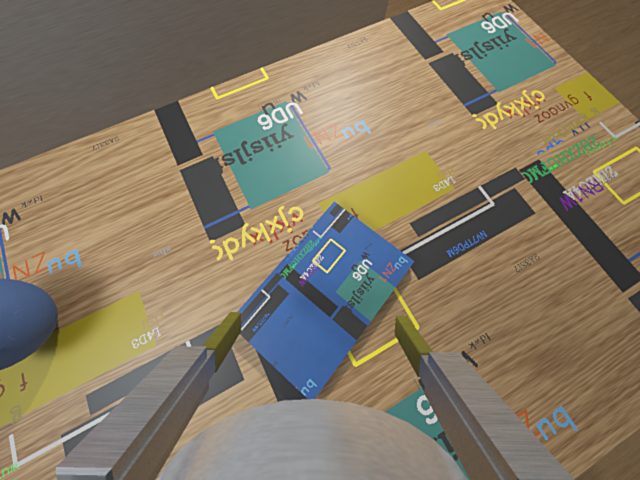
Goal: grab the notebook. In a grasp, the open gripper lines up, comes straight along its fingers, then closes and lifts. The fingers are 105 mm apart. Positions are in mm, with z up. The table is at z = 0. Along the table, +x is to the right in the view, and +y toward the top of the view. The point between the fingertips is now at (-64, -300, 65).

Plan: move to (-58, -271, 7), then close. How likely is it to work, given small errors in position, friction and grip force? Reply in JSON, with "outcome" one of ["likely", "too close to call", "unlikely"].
{"outcome": "unlikely"}

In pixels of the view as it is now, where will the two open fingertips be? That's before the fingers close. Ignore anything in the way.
(269, 285) and (379, 288)
